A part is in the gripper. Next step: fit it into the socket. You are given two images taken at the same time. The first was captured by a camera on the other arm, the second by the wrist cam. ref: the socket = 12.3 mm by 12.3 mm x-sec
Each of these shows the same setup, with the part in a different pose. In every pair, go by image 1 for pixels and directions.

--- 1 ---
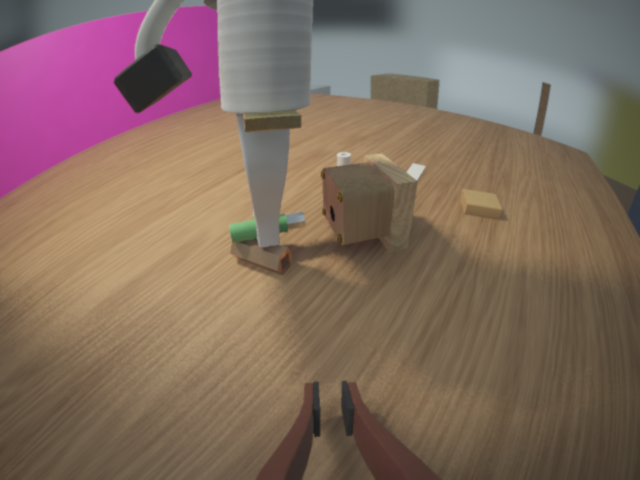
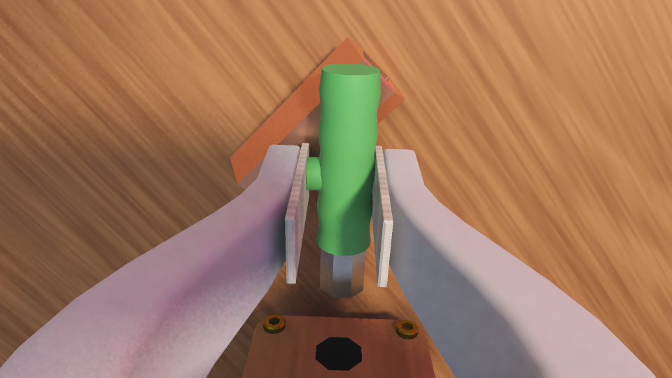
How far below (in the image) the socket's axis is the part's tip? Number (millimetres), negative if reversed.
0.3
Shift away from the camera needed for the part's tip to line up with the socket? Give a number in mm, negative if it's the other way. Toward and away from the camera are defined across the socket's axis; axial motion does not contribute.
-0.2
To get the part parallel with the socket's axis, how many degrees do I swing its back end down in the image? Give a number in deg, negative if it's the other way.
-0.2
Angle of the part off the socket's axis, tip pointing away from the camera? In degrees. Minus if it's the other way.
-0.1
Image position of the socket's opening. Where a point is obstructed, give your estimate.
(332, 213)

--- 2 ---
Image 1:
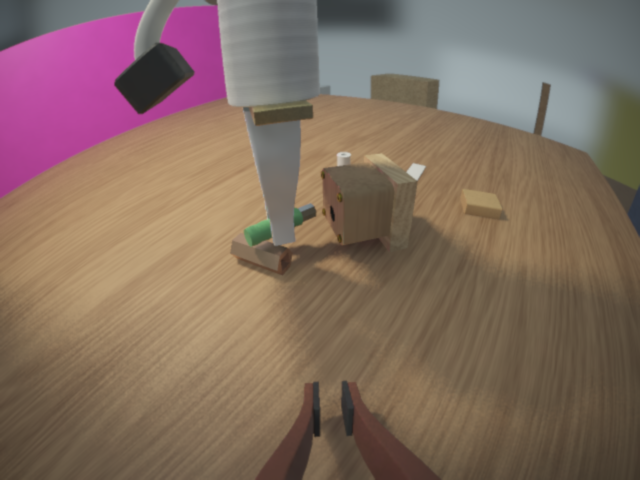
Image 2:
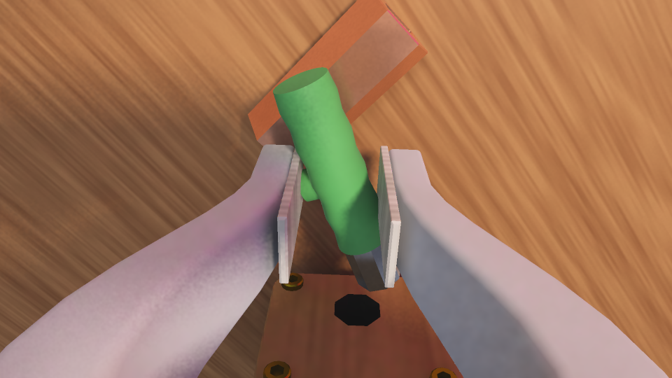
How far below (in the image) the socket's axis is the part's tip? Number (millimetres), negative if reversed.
-5.1
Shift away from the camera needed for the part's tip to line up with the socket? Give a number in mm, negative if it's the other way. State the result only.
-2.7
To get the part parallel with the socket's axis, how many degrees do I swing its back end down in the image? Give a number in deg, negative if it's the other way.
-11.2
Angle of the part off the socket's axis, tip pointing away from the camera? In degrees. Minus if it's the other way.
18.9
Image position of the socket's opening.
(332, 213)

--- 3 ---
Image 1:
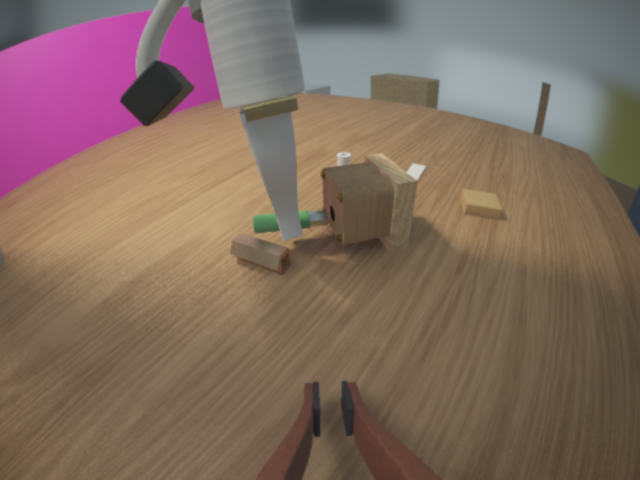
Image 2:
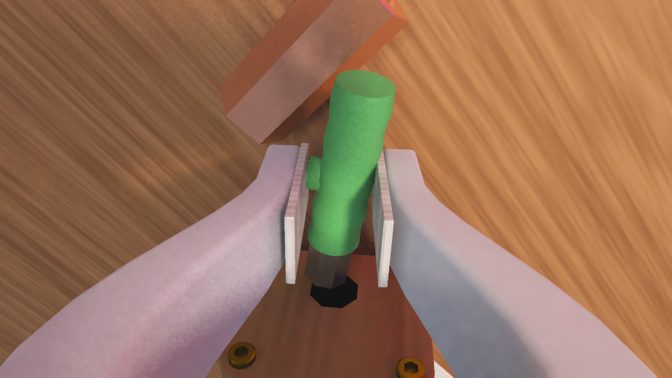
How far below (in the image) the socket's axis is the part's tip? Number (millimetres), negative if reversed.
2.2
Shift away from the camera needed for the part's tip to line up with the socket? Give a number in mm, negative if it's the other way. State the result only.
1.4
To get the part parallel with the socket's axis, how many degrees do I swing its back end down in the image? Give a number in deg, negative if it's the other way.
5.3
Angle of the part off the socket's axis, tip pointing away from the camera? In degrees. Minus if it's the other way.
-6.7
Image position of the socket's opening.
(332, 213)

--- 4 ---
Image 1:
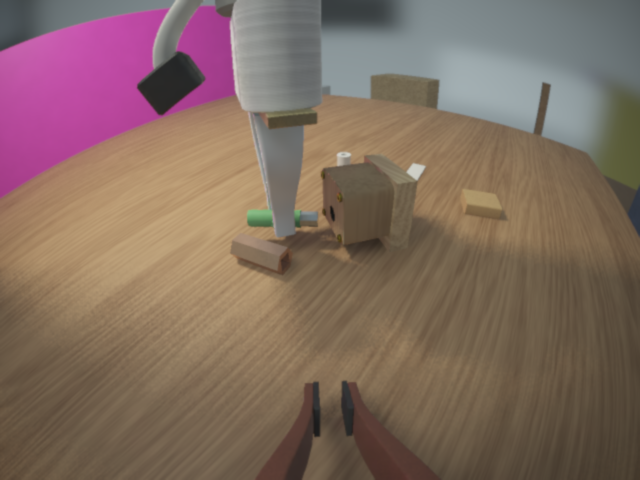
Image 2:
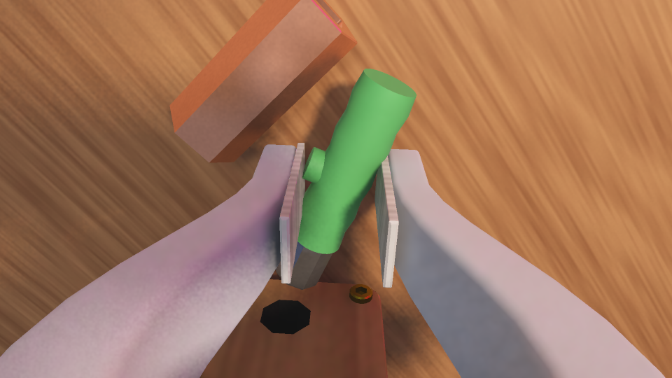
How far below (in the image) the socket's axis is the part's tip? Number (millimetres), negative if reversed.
2.2
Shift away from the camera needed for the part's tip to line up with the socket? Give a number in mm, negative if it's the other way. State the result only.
-3.9
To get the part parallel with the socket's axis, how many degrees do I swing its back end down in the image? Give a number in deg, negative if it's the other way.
11.6
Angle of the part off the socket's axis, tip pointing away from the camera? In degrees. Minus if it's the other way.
-16.8
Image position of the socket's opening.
(332, 213)
